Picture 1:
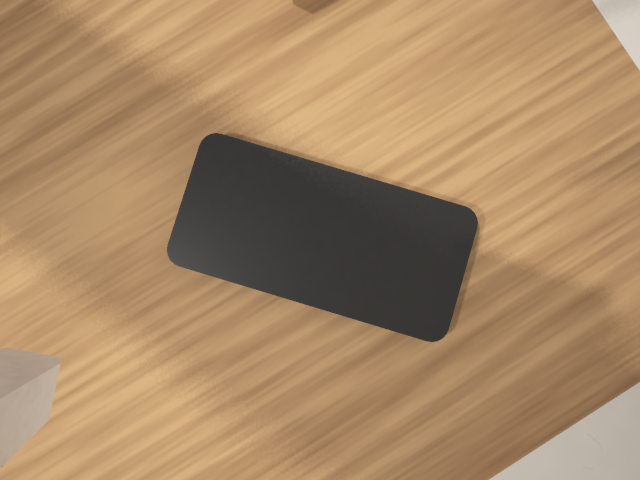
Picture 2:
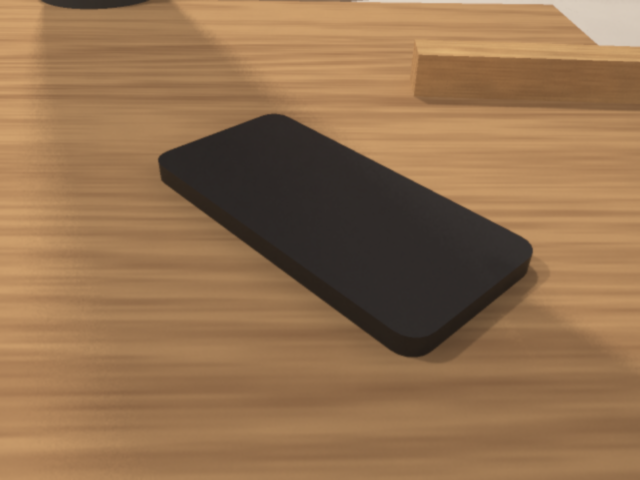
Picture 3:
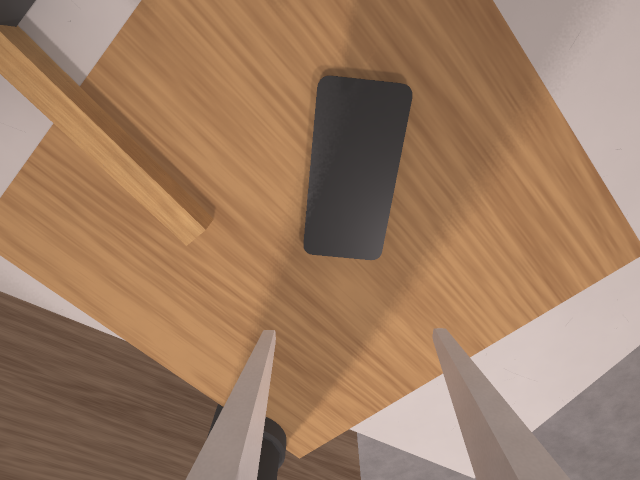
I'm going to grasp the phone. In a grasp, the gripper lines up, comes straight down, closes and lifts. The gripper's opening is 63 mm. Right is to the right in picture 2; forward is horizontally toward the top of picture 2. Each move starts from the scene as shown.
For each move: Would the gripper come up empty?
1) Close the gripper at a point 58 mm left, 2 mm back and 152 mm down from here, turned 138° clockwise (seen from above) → Yes
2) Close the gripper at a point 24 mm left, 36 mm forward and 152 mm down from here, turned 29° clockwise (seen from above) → Yes
